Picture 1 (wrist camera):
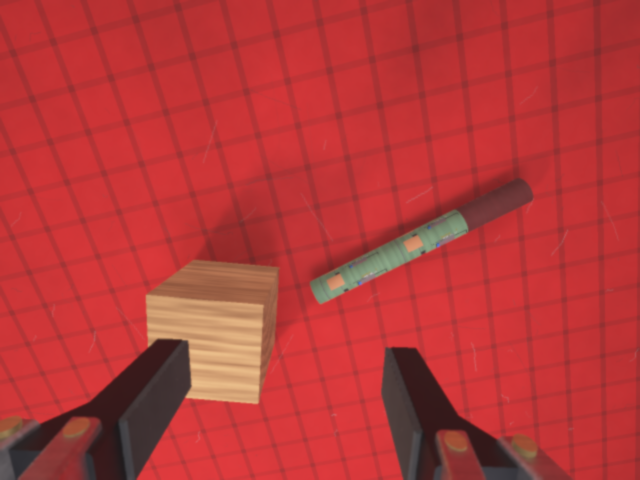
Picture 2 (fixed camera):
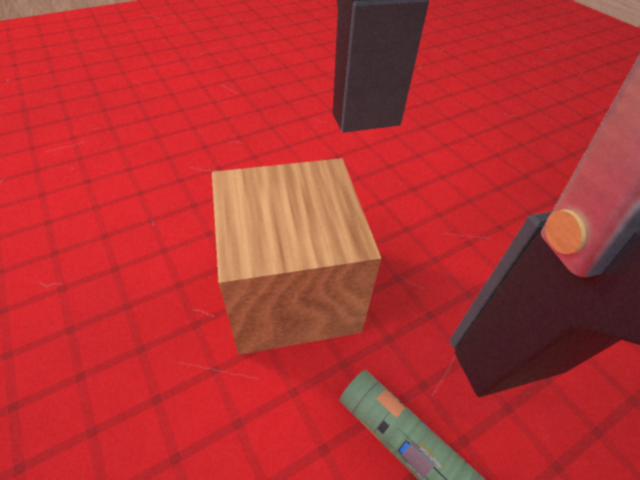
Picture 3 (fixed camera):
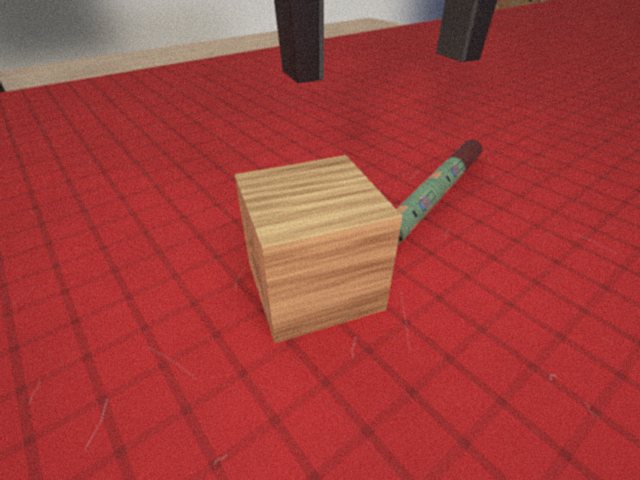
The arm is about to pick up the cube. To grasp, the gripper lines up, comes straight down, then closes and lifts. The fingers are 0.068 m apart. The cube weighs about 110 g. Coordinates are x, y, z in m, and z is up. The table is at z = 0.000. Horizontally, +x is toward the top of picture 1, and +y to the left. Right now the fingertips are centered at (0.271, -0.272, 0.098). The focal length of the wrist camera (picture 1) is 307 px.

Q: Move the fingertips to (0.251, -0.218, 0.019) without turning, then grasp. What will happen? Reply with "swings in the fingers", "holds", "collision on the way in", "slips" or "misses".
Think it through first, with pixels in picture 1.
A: Open fingertips: (159, 309) and (268, 313)
Their height above the table: 0.019 m
Way in: a finger hits the cube at (256, 332).
Answer: collision on the way in
